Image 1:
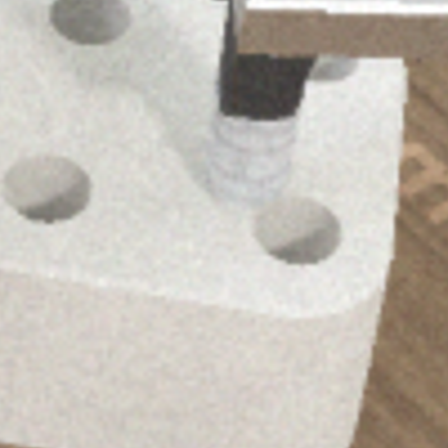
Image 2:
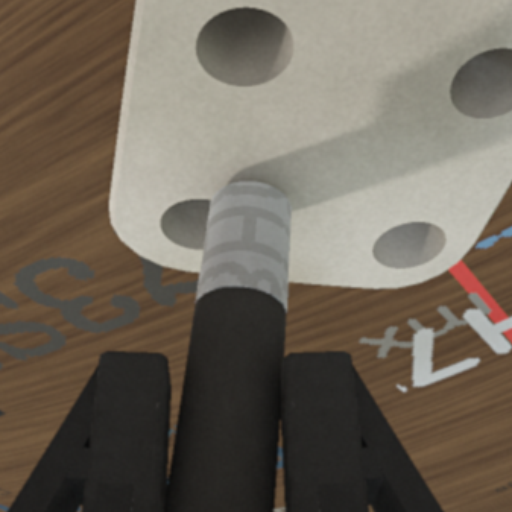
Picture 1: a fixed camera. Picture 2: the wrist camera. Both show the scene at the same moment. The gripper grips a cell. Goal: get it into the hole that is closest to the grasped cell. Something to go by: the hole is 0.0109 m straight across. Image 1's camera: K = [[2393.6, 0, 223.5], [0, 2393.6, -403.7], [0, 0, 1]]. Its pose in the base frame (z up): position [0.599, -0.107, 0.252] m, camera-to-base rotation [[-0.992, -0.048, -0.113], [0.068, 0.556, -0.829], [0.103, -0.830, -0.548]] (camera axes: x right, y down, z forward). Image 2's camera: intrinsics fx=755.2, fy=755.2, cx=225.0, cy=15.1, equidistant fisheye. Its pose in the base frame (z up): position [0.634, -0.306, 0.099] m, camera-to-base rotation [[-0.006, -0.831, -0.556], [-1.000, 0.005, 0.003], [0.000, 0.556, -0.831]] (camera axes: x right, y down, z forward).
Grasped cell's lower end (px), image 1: [245, 174]
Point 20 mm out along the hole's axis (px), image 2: [196, 350]
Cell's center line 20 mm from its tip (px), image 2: [237, 337]
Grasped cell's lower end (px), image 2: [250, 207]
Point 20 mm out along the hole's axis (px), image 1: [318, 111]
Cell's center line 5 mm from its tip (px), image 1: [249, 148]
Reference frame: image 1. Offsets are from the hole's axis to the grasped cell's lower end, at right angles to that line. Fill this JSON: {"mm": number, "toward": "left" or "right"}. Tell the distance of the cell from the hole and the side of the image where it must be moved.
{"mm": 7, "toward": "right"}
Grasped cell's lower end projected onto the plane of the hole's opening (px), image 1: [243, 185]
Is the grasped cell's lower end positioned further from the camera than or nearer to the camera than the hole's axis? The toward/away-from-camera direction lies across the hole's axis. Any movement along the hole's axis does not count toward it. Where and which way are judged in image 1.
Further
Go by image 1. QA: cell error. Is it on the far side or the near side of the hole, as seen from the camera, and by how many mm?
Far side, 5 mm
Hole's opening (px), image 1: [297, 229]
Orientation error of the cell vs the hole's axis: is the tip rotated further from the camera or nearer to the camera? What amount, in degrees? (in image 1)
5 degrees further
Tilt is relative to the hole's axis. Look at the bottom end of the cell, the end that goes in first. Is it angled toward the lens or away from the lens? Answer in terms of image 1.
away
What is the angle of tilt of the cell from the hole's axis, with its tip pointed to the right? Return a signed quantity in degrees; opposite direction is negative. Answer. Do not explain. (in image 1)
-1
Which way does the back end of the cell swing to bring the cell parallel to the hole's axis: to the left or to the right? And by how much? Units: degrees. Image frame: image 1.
1 degree left
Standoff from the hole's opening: 2 mm
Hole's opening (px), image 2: [200, 225]
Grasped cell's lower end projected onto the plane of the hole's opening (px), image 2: [250, 195]
